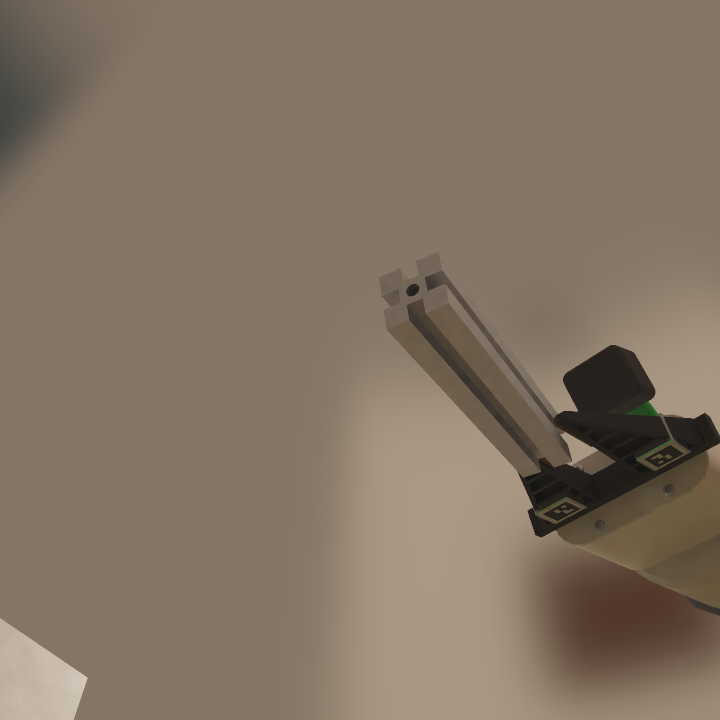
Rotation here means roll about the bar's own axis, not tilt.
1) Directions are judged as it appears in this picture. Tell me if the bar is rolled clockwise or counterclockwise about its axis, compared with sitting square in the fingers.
clockwise
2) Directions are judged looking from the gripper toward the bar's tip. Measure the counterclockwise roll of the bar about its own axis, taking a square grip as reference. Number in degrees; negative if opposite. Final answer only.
5
